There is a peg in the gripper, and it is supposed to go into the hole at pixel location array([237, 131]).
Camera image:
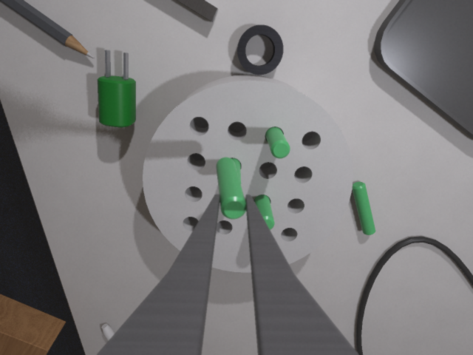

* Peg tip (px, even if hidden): [225, 165]
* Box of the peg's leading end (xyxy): [218, 158, 232, 172]
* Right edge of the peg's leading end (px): [232, 165]
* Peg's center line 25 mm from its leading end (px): [229, 183]
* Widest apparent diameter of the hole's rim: 19 px
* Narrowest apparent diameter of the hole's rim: 18 px
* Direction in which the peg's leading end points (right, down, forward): [-0.10, -0.40, 0.91]
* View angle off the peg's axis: 21.9°
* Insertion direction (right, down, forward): [0.00, -0.39, 0.92]
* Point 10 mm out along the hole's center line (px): [237, 135]
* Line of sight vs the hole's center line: 14.5°
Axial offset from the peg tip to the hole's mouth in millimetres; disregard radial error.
Can't tell exactly when looking along the axis: roughly 15 to 36 mm. A look from the side would settle it.
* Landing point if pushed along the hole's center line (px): [227, 148]
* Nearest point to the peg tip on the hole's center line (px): [237, 145]
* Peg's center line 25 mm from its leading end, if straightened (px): [224, 182]
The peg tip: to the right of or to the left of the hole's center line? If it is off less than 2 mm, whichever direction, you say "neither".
Left
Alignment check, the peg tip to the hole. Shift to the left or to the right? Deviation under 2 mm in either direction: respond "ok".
Right
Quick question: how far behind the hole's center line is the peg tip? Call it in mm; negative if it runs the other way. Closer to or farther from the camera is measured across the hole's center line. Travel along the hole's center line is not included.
12
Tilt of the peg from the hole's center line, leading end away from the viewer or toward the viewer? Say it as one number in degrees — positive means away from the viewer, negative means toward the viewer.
-0.4
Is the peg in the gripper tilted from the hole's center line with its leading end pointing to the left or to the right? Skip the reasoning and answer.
Left
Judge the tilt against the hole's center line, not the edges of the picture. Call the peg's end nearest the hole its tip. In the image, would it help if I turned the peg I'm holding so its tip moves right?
Yes
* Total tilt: 5.8°
